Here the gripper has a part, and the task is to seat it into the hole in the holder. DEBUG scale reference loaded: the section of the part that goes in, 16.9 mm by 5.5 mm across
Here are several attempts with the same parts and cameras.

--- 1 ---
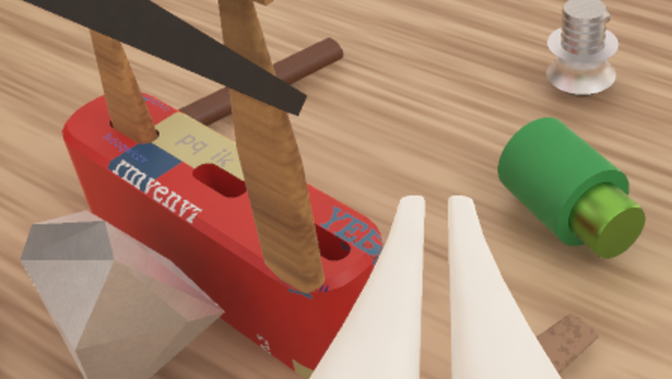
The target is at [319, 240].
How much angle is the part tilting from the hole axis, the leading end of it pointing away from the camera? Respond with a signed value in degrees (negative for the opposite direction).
0.9

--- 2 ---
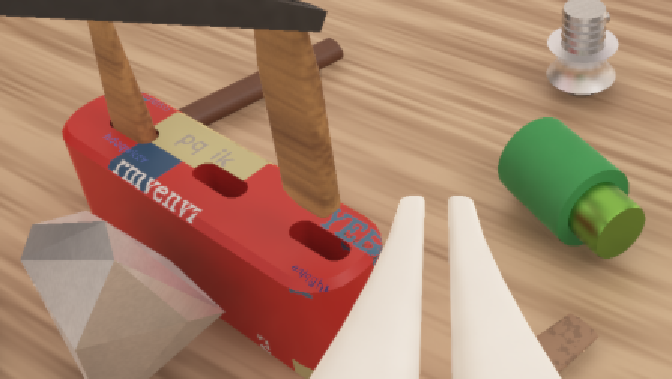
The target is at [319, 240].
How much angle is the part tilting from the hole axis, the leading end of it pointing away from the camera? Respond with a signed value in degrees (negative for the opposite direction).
0.2

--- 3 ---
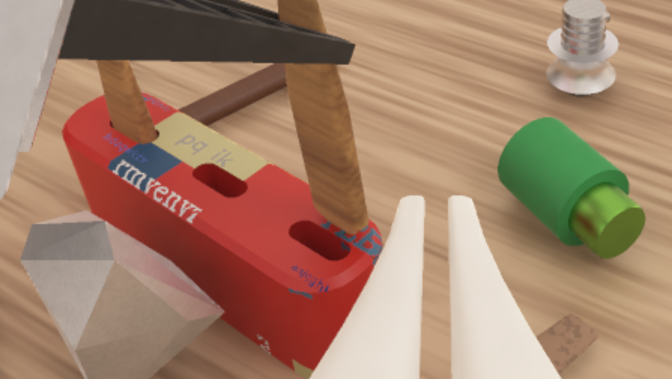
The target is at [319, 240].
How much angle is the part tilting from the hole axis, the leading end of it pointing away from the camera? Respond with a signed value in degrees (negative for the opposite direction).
1.3

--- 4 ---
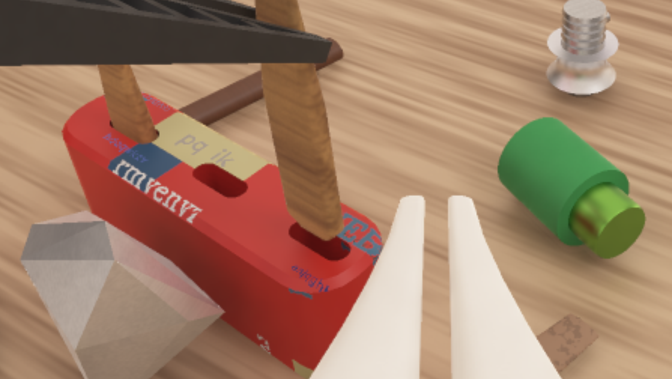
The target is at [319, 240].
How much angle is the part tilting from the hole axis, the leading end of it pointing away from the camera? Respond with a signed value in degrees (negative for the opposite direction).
0.0

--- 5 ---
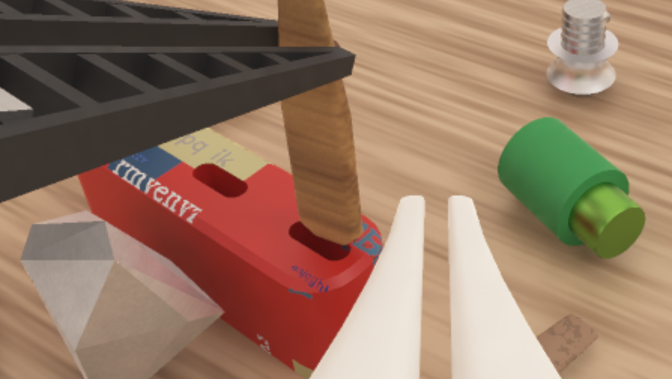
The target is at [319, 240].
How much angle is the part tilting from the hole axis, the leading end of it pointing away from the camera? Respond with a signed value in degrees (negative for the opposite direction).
1.6

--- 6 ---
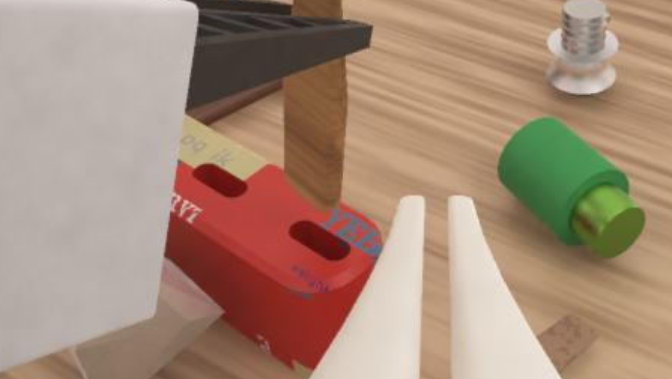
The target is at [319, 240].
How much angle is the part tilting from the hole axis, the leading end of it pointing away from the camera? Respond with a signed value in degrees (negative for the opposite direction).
11.1

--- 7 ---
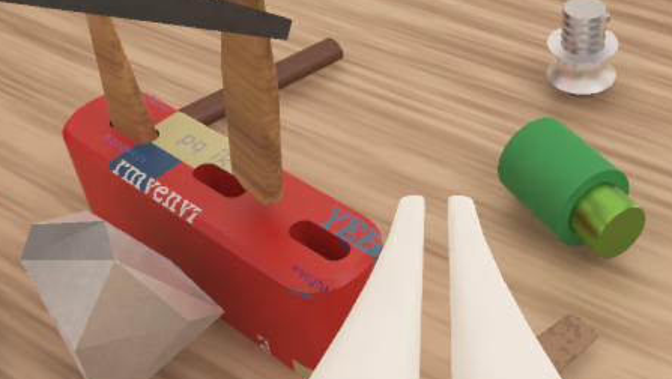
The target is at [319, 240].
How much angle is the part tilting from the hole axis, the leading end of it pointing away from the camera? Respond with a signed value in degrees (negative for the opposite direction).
8.3

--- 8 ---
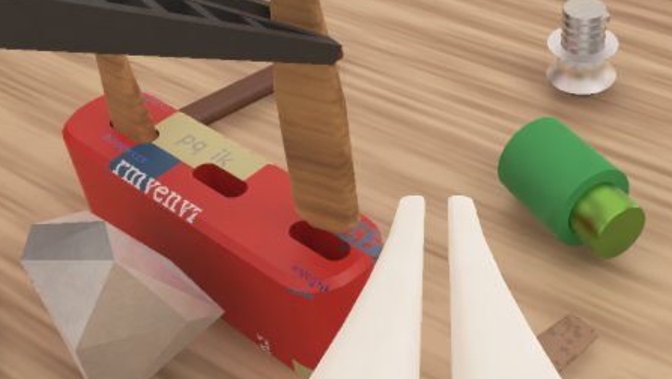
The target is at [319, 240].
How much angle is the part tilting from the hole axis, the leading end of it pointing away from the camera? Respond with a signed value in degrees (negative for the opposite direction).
0.8
